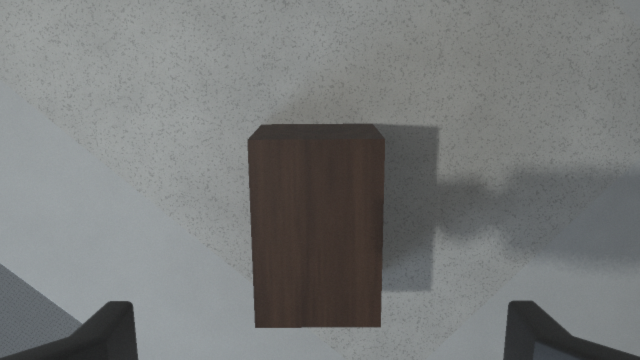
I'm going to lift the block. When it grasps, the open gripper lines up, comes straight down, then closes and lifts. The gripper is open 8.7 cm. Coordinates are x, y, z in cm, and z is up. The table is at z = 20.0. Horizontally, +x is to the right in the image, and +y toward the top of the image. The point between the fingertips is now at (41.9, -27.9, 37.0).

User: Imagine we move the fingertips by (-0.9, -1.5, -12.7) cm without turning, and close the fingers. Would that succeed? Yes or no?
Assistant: Yes

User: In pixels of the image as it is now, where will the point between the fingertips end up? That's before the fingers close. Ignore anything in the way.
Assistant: (302, 229)
